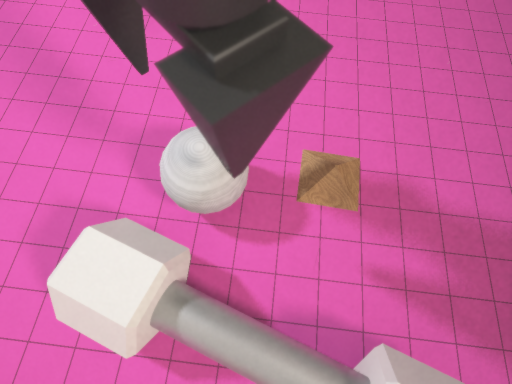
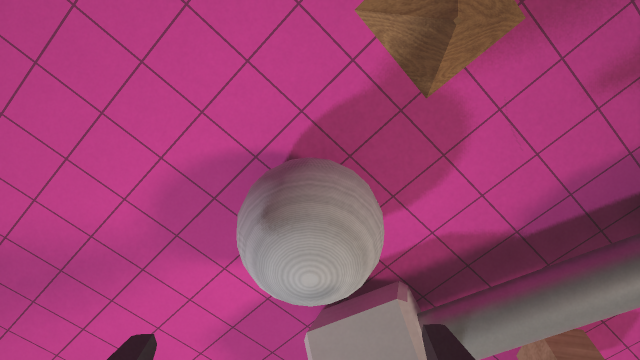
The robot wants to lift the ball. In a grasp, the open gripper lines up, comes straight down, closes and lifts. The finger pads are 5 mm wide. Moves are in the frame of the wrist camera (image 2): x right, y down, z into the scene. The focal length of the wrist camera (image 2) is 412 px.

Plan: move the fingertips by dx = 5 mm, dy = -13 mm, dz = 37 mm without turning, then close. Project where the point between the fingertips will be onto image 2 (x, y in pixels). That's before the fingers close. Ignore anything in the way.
(310, 255)

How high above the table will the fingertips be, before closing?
31 mm

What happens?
It's held firmly, and lifts cleanly.

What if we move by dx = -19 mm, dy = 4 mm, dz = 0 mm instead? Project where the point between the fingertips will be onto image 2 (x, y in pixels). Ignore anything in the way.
(212, 351)

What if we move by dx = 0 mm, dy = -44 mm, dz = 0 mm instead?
(288, 160)

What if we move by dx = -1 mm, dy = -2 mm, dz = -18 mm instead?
(277, 357)

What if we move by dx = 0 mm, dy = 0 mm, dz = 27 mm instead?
(295, 303)
